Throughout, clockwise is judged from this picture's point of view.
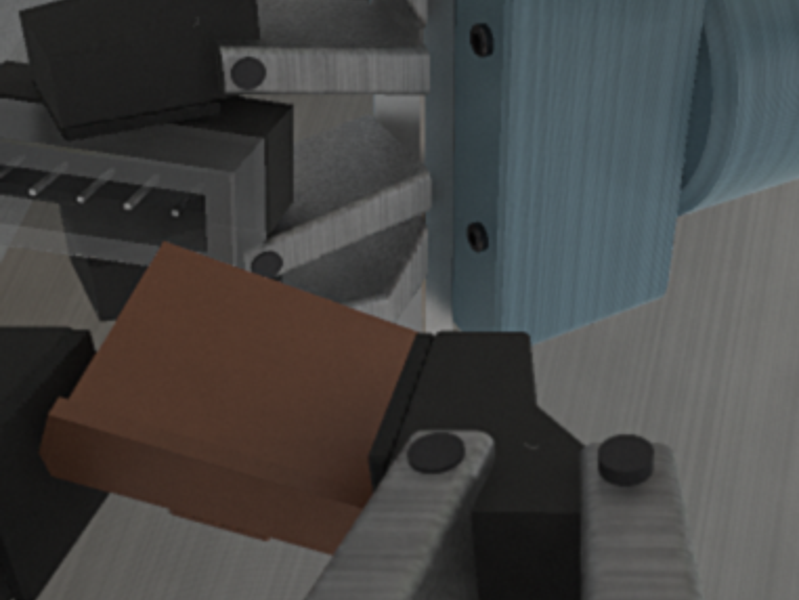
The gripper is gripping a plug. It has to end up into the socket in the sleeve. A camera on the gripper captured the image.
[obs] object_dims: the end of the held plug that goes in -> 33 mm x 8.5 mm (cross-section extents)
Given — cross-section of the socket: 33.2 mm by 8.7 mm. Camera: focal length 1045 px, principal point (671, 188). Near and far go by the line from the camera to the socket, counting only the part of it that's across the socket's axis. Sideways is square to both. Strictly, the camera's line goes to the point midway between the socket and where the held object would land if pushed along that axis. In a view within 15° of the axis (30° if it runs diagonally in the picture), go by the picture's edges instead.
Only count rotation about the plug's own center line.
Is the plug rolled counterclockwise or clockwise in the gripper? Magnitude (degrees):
clockwise, 27 deg
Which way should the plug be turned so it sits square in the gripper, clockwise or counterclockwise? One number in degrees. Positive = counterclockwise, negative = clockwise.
27
